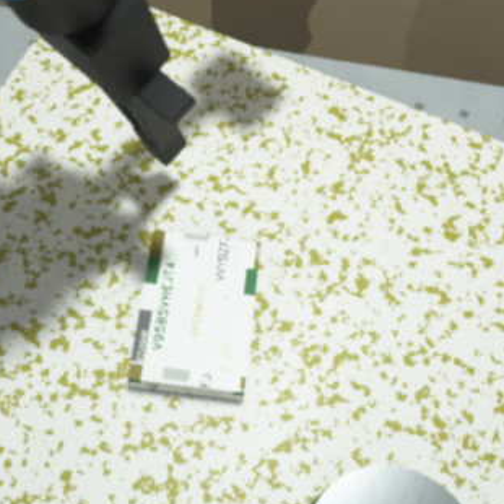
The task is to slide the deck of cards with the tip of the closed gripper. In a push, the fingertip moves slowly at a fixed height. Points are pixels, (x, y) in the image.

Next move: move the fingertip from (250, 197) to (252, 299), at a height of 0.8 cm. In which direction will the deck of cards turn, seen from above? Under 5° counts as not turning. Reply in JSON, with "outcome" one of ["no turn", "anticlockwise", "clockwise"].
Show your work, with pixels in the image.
In the image, it goes mostly down.
The center of mass is at (197, 312).
The push's line passes right of the center of mass.
Pushing down, right of the center of mass, turns it clockwise.
Answer: {"outcome": "clockwise"}
